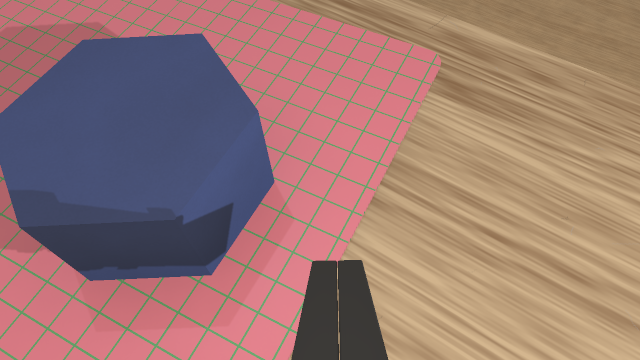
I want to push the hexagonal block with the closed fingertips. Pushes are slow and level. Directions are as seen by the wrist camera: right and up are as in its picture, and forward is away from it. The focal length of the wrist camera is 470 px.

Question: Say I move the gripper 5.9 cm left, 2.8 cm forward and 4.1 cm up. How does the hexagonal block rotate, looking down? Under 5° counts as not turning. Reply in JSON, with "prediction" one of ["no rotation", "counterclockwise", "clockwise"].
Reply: {"prediction": "no rotation"}

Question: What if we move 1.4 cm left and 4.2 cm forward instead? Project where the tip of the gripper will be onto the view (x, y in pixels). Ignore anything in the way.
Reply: (292, 266)

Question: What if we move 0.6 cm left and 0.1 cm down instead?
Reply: (314, 300)

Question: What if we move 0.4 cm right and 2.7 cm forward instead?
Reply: (348, 275)

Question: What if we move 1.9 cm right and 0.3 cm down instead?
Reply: (411, 307)
